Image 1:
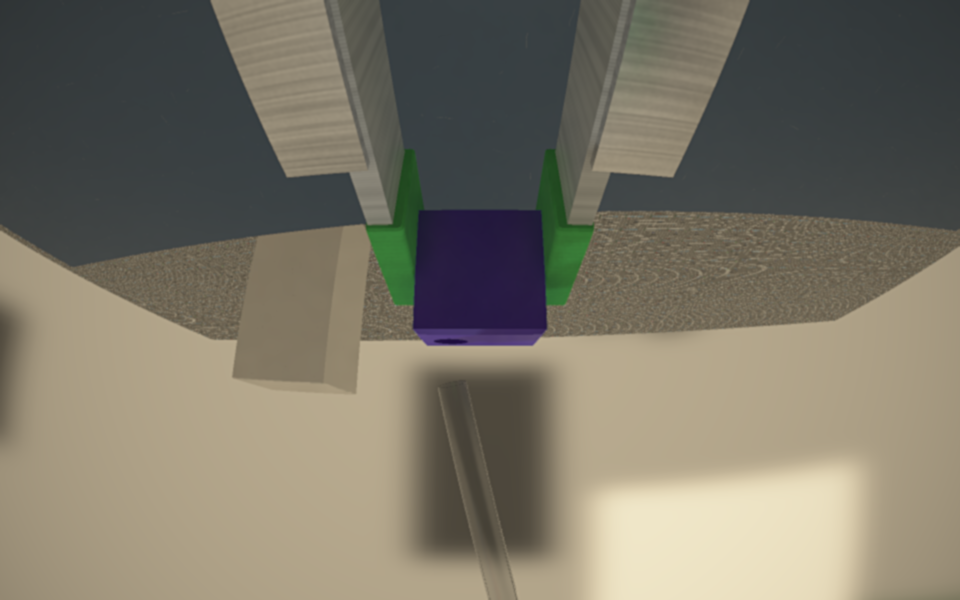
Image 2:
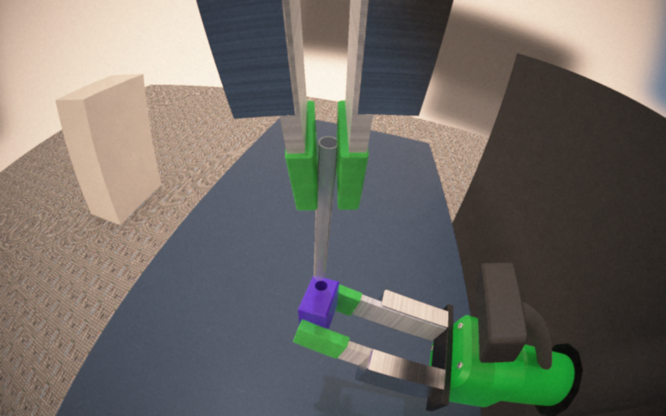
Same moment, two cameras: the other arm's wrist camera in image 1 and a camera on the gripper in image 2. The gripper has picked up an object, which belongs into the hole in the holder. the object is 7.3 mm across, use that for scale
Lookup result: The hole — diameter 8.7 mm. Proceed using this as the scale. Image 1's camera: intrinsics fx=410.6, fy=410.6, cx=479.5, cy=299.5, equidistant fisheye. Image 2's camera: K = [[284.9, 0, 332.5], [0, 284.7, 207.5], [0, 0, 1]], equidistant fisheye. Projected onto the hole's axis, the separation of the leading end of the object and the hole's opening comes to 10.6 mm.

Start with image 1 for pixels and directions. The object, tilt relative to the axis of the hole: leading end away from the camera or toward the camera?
Away
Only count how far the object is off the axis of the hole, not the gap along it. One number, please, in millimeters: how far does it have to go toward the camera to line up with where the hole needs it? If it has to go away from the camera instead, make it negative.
+1.3 mm
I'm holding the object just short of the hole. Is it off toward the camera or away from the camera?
It's off away from the camera.
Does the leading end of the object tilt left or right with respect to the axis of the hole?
Left
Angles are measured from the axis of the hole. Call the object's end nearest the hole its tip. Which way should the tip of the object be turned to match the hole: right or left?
Right
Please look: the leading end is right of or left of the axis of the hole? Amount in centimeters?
Right, 0.04 cm
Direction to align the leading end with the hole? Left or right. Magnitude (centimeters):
Left, 0.04 cm
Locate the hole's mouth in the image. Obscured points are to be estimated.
(450, 341)
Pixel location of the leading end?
(452, 384)
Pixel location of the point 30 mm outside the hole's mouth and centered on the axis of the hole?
(449, 461)
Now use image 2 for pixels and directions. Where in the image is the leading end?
(319, 275)
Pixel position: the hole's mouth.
(321, 285)
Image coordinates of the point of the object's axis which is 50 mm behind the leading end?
(322, 231)
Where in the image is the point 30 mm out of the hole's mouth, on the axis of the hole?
(322, 255)
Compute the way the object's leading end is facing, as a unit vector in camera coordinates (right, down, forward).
[-0.07, 0.64, 0.77]
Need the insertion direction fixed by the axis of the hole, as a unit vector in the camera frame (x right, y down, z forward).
[-0.05, 0.80, 0.60]
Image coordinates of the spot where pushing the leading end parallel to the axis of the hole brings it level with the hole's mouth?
(319, 285)
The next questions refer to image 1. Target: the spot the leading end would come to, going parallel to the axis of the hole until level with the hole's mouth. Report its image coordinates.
(452, 342)
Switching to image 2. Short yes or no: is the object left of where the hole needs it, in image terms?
Yes
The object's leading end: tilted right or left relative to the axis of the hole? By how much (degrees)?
Left, 1°
